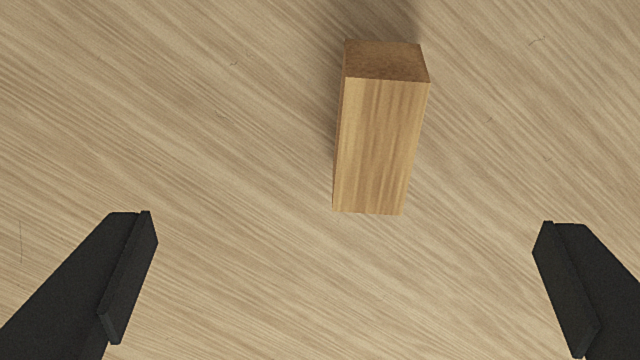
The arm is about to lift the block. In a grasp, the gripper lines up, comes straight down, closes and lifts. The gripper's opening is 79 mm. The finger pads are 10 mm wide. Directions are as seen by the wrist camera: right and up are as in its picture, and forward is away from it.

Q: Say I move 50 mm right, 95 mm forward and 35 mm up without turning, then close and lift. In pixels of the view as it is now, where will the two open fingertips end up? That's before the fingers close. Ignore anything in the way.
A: (360, 115) and (563, 119)

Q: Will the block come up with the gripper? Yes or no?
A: No

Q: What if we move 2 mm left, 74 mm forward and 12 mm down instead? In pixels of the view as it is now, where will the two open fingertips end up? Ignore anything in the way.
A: (217, 241) and (442, 246)

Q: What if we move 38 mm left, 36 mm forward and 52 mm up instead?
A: (59, 27) and (342, 31)

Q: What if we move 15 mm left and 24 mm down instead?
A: (84, 339) and (464, 351)

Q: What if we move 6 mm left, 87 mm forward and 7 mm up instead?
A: (212, 187) and (422, 192)

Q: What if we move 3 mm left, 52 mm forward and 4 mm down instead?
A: (199, 225) and (456, 231)
